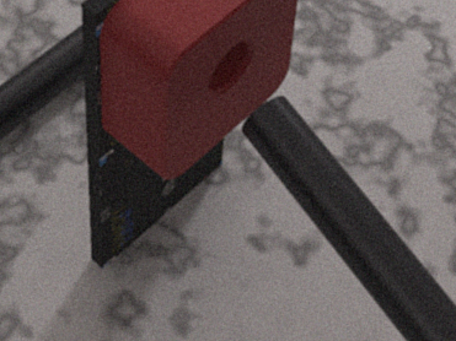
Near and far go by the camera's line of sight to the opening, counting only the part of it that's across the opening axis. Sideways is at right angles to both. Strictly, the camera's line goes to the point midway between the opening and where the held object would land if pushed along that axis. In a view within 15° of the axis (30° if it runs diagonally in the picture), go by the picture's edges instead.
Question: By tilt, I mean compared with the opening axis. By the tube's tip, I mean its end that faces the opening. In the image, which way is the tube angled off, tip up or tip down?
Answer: Tip up
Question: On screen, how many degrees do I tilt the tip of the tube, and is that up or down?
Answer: 13°, down
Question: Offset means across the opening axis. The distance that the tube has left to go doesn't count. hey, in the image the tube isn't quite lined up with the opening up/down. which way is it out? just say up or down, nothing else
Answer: down
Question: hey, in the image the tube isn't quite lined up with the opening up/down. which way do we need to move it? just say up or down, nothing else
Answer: up
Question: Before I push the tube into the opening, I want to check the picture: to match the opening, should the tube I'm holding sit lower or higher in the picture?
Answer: higher
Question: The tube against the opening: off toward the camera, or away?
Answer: away
